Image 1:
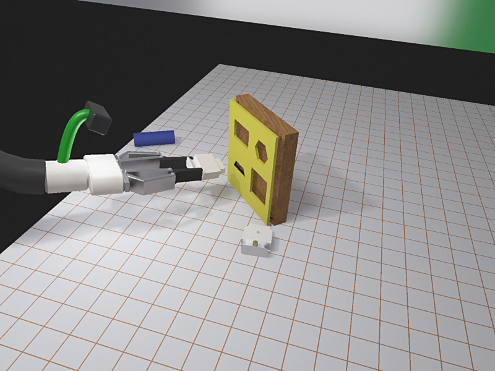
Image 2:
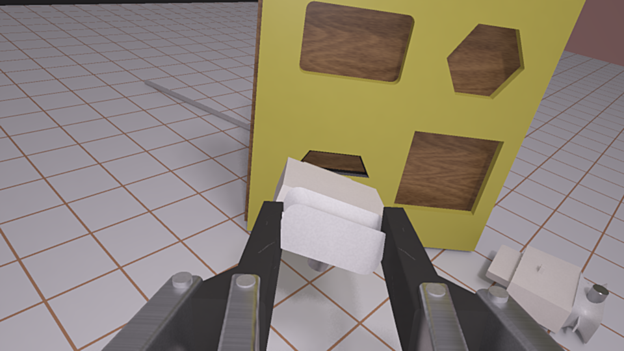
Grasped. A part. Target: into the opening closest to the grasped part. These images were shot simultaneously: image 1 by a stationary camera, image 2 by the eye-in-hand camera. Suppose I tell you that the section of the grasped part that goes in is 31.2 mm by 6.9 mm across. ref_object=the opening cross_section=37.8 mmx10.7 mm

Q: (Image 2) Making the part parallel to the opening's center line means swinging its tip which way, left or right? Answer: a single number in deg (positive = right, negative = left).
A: 0.9
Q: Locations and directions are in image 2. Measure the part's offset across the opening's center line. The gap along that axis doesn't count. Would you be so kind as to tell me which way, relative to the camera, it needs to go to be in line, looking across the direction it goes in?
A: Away from the camera
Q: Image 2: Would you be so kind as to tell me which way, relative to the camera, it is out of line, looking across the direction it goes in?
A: Toward the camera
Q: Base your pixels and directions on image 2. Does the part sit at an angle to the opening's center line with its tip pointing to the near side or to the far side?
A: Far side
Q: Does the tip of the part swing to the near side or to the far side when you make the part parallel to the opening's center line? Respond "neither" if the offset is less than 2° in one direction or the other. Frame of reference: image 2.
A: Near side
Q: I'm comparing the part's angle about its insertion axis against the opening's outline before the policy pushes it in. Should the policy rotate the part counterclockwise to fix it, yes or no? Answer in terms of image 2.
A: Yes.
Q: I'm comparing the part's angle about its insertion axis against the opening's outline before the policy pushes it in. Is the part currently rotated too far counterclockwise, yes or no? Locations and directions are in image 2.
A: No.
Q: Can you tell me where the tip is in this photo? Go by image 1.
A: (222, 164)
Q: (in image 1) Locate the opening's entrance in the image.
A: (239, 167)
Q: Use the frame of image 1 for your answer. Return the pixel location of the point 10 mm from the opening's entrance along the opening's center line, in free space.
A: (234, 169)
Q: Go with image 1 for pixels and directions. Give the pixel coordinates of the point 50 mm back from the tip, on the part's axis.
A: (192, 167)
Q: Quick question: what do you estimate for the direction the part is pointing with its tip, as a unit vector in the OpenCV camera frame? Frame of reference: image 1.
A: [0.87, -0.12, 0.47]
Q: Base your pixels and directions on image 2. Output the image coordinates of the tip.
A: (324, 176)
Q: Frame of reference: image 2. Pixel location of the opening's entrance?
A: (333, 163)
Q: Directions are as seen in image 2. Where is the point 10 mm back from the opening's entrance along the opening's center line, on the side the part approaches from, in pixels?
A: (334, 173)
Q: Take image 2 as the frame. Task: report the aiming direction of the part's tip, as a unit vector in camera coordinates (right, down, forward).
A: [-0.03, -0.41, 0.91]
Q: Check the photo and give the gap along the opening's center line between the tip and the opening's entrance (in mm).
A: 28.1 mm
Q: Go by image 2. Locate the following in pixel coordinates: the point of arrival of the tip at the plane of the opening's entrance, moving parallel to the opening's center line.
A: (322, 148)
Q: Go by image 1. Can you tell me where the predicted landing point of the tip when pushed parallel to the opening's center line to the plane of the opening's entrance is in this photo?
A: (237, 161)
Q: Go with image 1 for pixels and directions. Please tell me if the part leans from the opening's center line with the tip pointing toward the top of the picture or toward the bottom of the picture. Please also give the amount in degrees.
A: Down, 6.5°
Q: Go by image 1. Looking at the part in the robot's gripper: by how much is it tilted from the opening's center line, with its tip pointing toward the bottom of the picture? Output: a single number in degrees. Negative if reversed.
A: 6.5
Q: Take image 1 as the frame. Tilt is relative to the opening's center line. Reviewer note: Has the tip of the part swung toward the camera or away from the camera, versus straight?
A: The tip has swung 3.4° away from the camera.
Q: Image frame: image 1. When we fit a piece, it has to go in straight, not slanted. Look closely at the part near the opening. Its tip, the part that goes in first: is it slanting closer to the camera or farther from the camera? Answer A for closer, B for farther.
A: B
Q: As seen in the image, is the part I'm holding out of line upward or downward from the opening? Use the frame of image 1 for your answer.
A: upward
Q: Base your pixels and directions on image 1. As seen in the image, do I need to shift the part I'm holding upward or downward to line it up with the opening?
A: downward
